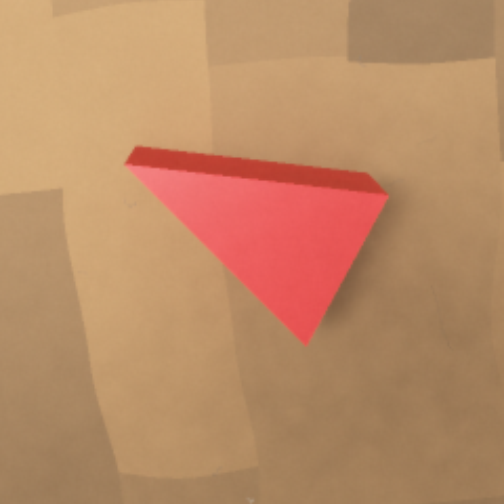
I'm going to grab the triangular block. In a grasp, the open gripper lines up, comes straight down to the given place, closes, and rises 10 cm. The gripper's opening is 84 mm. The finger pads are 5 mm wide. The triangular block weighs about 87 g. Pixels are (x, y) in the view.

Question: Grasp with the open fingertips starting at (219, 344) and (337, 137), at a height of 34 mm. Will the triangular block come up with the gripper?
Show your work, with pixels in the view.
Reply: Way in: clear.
The fingers overlap it by 3 mm from their tips.
Width at the pads: 43 mm
Once gripped, the pads press on it about 20° from head-on.
Weight: about 87 g
Center of mass: (270, 222), 3 mm horizontally from the middle of where it's gripped
The pads can hold that.
Answer: Yes
